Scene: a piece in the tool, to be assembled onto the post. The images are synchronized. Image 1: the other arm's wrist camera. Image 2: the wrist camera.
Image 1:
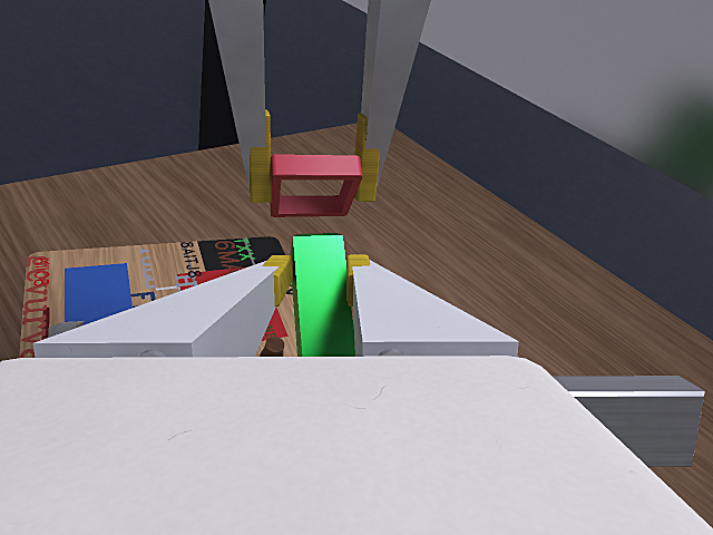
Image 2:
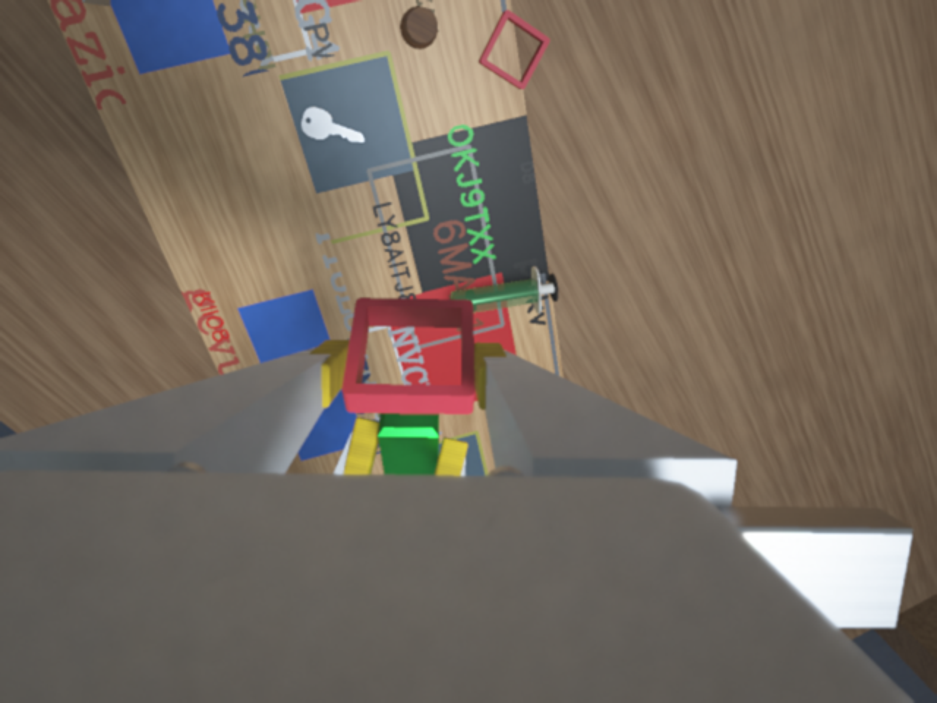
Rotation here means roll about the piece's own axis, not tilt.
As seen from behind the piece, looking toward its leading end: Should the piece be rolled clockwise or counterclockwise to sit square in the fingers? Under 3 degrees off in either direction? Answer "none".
none
